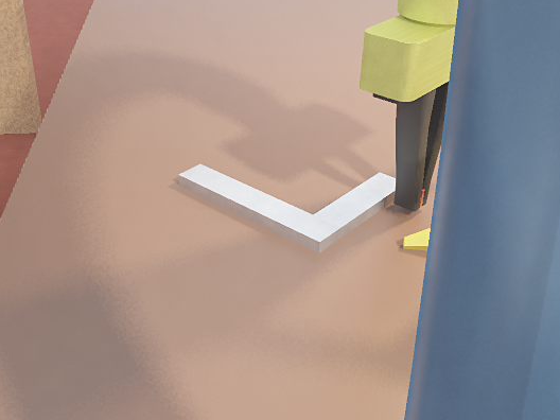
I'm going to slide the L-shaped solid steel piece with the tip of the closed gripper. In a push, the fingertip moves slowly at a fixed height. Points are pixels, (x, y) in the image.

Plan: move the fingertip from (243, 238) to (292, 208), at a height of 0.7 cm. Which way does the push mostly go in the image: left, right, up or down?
right

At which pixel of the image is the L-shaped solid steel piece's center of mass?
(295, 204)

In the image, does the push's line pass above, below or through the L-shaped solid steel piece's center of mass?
Through it

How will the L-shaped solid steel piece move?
It slides along with almost no turn.
